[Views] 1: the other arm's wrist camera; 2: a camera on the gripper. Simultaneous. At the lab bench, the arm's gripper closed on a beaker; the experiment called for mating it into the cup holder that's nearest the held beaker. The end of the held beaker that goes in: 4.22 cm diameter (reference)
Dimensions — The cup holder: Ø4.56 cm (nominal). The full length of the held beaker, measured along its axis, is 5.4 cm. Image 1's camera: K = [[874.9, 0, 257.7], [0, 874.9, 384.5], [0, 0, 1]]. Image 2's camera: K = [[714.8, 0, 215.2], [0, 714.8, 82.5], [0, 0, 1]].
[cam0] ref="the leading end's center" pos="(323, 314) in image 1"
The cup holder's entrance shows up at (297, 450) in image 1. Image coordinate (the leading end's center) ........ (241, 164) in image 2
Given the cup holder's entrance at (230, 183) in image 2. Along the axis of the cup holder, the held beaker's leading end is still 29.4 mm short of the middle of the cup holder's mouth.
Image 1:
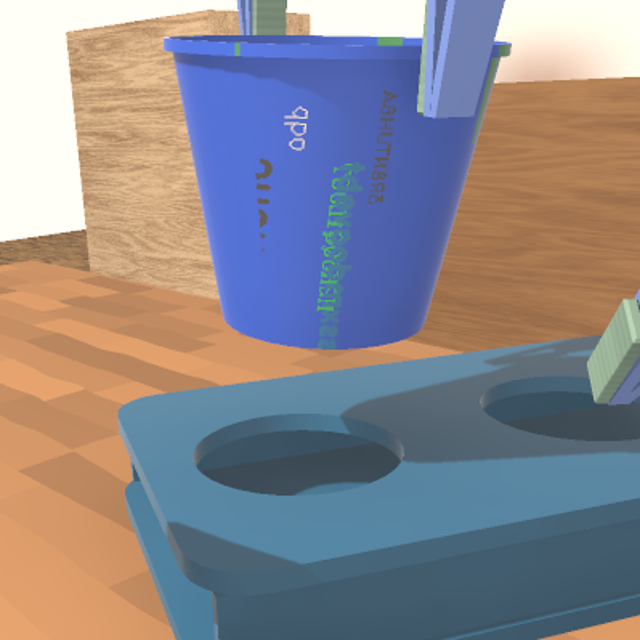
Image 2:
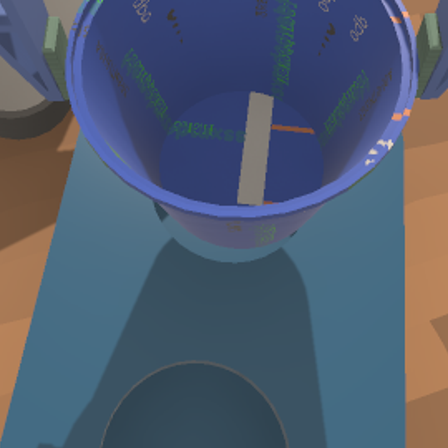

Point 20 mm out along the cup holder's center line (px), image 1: (295, 361)
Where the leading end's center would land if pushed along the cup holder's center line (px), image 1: (325, 443)
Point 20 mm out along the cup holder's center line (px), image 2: (237, 154)
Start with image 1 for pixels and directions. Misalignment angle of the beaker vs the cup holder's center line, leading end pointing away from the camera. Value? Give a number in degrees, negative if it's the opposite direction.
5
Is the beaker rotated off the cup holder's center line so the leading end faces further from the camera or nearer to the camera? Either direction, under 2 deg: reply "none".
Further
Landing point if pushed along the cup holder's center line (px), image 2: (231, 206)
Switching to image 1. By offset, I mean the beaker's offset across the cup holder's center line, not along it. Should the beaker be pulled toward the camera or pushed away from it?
pulled
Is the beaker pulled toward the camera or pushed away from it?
pushed
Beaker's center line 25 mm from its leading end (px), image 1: (328, 194)
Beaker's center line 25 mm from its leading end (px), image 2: (240, 119)
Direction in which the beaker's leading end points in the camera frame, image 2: [0.03, 0.49, 0.87]
